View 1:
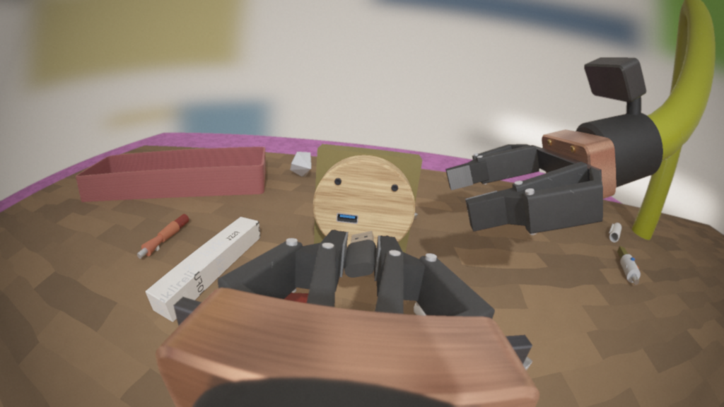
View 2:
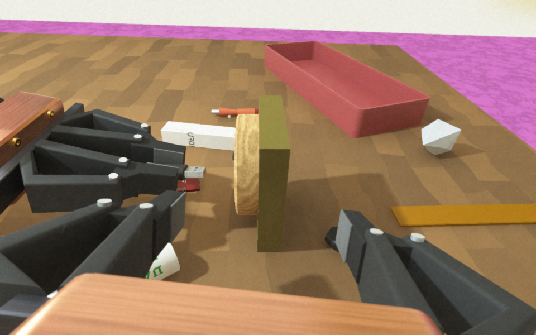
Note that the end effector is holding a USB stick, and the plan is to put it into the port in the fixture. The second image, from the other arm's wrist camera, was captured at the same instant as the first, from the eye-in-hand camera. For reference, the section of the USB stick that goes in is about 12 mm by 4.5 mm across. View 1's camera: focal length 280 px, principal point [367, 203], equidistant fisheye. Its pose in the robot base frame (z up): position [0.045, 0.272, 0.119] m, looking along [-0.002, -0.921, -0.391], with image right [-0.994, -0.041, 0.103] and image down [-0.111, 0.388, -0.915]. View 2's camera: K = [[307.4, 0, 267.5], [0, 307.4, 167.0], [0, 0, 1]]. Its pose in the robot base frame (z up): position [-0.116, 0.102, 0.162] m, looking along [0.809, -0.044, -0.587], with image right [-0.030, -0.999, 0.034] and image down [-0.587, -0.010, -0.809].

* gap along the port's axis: 21.3 mm

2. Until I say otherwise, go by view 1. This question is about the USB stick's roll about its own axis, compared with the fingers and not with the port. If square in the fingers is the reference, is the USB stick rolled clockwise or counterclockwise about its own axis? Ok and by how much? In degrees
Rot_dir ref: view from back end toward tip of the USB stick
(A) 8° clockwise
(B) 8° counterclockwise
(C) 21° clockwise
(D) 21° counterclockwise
D
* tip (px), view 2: [204, 172]

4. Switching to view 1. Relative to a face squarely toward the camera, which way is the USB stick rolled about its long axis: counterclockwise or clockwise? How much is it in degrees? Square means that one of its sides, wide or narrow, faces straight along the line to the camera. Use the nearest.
21° counterclockwise
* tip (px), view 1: [362, 235]
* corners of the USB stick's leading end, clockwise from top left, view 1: [351, 234], [372, 230], [374, 237], [353, 241]
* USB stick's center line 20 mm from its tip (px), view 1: [360, 255]
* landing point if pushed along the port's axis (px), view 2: [237, 172]
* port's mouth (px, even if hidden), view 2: [238, 163]

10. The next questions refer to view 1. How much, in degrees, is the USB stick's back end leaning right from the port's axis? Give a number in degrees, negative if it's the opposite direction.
0
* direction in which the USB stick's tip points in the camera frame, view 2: [1.00, 0.01, 0.04]
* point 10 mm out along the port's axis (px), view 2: [223, 163]
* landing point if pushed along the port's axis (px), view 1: [364, 219]
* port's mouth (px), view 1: [347, 218]
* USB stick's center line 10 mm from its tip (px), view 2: [189, 172]

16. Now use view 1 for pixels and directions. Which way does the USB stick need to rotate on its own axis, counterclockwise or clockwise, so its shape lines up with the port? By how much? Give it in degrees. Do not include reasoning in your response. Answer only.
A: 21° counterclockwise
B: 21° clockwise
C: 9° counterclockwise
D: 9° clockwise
B

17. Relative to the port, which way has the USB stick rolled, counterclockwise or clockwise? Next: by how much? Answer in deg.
21° counterclockwise
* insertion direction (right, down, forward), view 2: [1.00, 0.01, 0.04]
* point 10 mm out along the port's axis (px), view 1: [345, 225]
